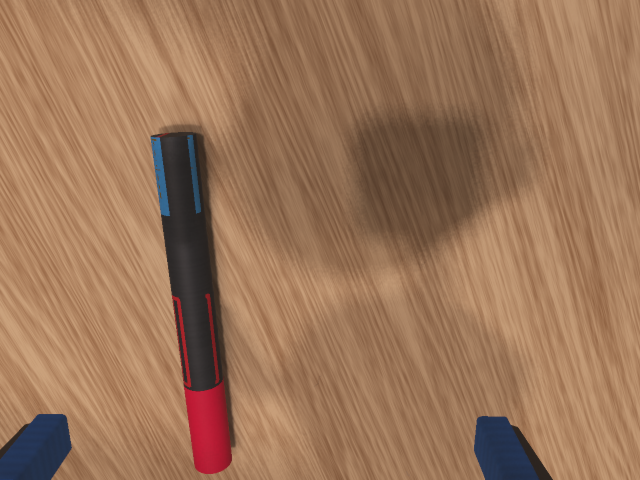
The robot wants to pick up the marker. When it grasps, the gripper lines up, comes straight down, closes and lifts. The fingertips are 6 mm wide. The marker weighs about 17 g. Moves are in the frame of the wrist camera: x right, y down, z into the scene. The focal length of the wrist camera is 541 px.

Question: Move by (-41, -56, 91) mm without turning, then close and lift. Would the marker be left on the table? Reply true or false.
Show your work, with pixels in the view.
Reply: Open fingertips: (72, 194) and (293, 194)
Their height above the table: 7 mm
Way in: clear.
The fingers overlap it by 9 mm from their tips.
Width at the pads: 15 mm
Once gripped, the pads press on it head-on.
Weight: about 17 g
Center of mass: (195, 314), 48 mm horizontally from the middle of where it's gripped
The pads can hold that.
Answer: false
